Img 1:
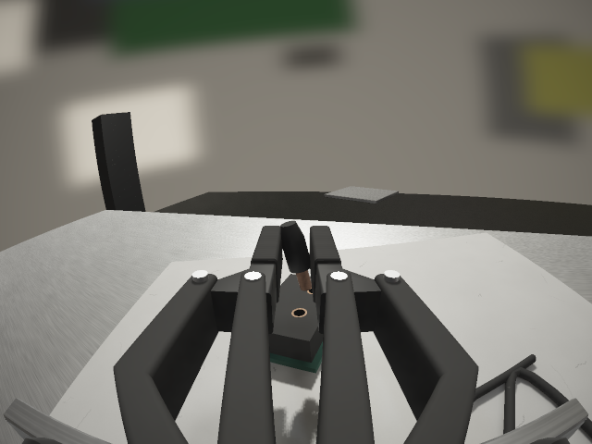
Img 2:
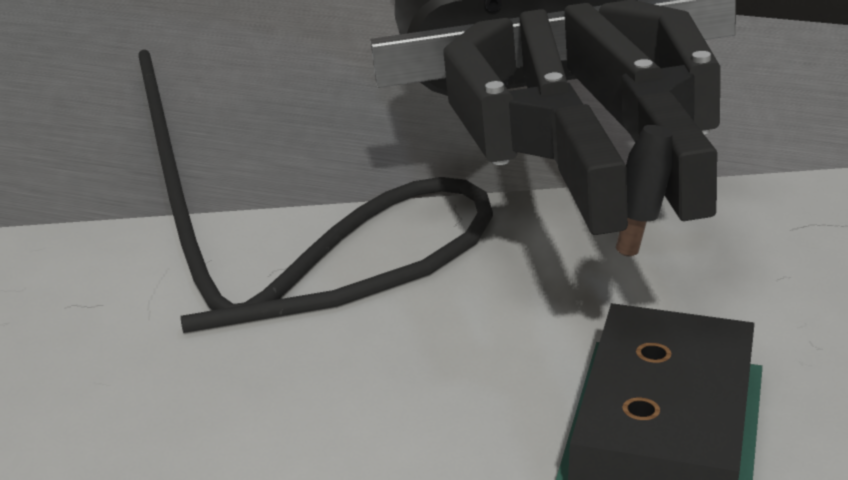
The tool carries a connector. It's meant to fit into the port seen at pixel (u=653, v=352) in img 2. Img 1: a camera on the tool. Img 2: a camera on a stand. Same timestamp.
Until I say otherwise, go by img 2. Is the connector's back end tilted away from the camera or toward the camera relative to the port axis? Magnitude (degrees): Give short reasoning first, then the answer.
Leading end at (626, 252)
30 mm back along its center line: (656, 135)
If it were straight, that would be at (635, 135)
The difference has a component of 2.4 px away from the camera
At about 1.86 px/mm, that's 2.4 / 1.86 = 1.3 mm
Its back end leans asin(1.3 / 30) = 2° that way, so its leading end points toward the camera
Answer: away, 2°

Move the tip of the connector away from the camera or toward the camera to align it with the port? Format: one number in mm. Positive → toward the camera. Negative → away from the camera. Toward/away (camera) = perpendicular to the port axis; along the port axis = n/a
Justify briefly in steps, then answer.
Img 2: leading end at (626, 252), port at (653, 352)
Img 1: leading end at (306, 288), port at (299, 312)
Let g be the gap along the axis, d the offset away from img 2's camera, and s the offset to the right in img 2
s ≈ -8.2 mm
In img 2 it looks 22.5 mm out along the axis: 0.83 g + 0.56 d + 0.01 s = 22.5
In img 1 it looks 10.4 mm out along the axis: 0.81 g - 0.55 d + 0.21 s = 10.4
Solving: g = 21.1 mm, d = 9.0 mm
Answer: +9.0

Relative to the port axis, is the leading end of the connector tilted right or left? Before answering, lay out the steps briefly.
Leading end at (626, 252)
30 mm back along its center line: (656, 135)
If it were straight, that would be at (635, 135)
The difference has a component of 21.6 px right
At about 4.57 px/mm, that's 21.6 / 4.57 = 4.7 mm
Its back end leans asin(4.7 / 30) = 9° that way, so its leading end points left
Answer: left

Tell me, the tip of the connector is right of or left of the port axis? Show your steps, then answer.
Leading end at (626, 252), port at (653, 352)
Gap along the axis ≈ 21.1 mm
Pushed straight in, it lands at (620, 328)
Its miss has a component of 35.0 px left
Scale that way ≈ 4.26 px/mm
Offset = 35.0 / 4.26 = 8.2 mm
Answer: left
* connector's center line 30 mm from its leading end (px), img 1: (288, 226)
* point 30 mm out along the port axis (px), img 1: (293, 260)
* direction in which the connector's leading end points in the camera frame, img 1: [0.25, 0.93, 0.28]
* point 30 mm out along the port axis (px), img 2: (663, 241)
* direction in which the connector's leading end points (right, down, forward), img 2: [-0.15, 0.87, 0.48]
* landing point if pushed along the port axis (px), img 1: (309, 325)
